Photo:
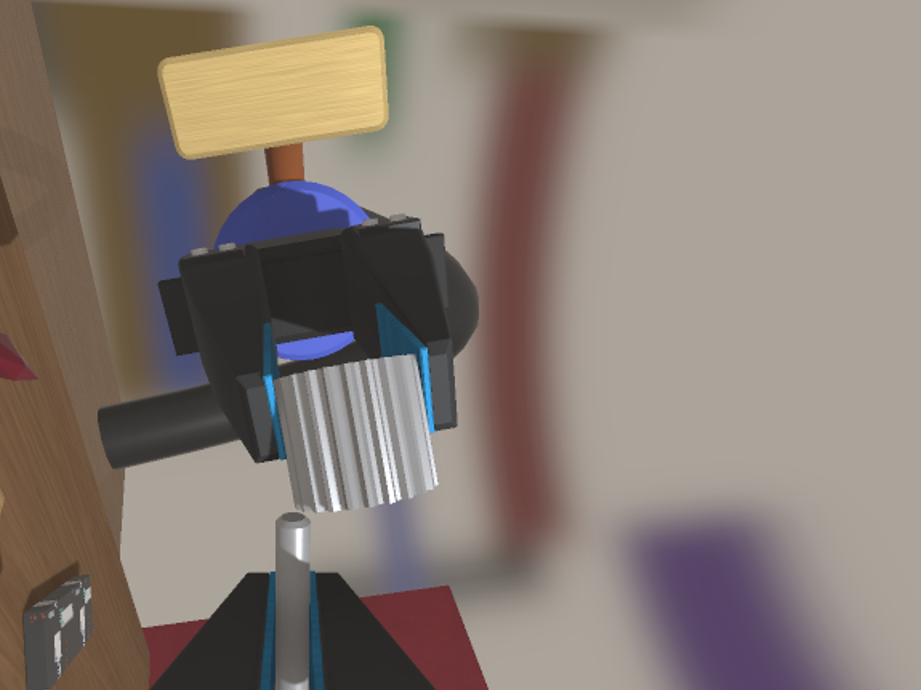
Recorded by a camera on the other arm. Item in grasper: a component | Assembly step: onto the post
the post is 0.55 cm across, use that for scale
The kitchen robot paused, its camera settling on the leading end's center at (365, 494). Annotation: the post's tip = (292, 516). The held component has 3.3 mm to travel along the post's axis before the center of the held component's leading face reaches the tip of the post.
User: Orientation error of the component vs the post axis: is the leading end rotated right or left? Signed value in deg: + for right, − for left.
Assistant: 11

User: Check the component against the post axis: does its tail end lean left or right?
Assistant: Left

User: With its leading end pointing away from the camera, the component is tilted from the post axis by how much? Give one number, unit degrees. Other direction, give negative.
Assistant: -12

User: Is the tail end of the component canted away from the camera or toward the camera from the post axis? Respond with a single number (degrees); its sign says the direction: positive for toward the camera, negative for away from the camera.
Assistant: -12
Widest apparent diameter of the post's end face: 24 px
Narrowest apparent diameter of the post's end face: 10 px
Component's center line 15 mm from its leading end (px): (349, 400)
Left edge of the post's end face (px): (280, 516)
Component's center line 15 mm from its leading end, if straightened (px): (369, 401)
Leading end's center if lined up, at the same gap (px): (293, 496)
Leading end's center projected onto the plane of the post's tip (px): (365, 513)
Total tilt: 16°
